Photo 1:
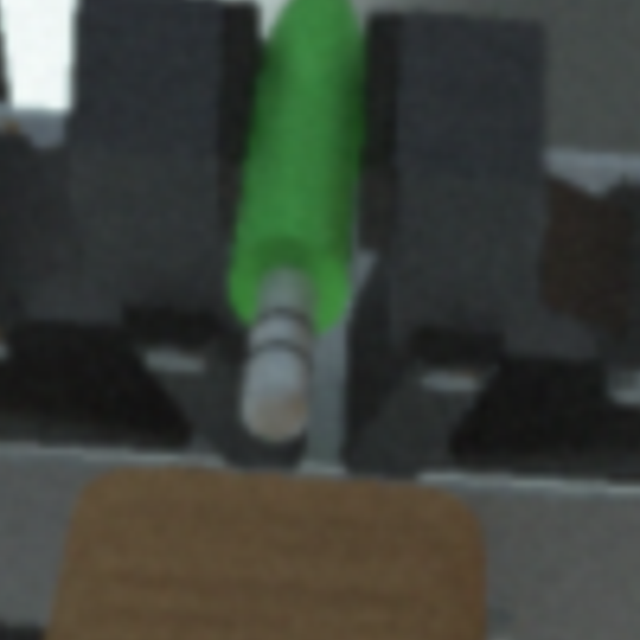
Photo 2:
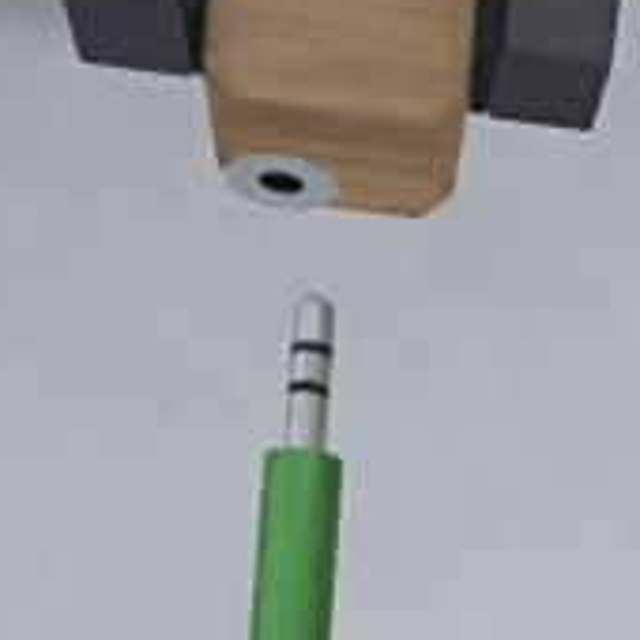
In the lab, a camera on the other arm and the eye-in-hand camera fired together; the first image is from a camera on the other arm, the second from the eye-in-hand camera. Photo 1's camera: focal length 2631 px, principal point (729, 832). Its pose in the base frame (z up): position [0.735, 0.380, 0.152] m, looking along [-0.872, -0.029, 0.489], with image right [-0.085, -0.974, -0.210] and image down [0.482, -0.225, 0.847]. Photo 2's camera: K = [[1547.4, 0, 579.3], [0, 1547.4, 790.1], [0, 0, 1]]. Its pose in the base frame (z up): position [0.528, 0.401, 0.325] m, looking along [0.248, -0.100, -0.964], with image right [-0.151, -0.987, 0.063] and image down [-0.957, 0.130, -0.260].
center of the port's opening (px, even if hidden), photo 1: (193, 543)
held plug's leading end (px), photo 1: (274, 417)
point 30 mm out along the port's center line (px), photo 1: (235, 261)
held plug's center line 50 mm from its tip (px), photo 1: (318, 31)
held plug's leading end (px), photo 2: (315, 301)
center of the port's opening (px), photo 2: (281, 182)
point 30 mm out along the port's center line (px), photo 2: (254, 527)
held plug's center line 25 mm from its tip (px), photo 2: (294, 587)
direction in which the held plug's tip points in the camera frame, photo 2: [0.05, -0.99, 0.11]
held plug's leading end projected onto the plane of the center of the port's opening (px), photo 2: (323, 199)
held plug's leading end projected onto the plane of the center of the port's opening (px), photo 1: (263, 512)

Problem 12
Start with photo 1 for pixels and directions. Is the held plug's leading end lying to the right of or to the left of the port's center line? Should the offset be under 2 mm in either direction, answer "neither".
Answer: right

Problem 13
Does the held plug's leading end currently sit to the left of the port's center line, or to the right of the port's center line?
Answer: right

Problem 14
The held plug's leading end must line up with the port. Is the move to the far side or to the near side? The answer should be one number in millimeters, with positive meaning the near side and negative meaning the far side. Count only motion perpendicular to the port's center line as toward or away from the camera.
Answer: -2.5

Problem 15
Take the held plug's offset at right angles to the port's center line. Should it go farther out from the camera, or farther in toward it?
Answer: Farther out from the camera, 2.5 mm.

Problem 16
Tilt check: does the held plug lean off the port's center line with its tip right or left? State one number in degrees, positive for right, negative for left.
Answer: 0

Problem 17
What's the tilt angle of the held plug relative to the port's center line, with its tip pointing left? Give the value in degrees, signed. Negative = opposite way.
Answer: 0
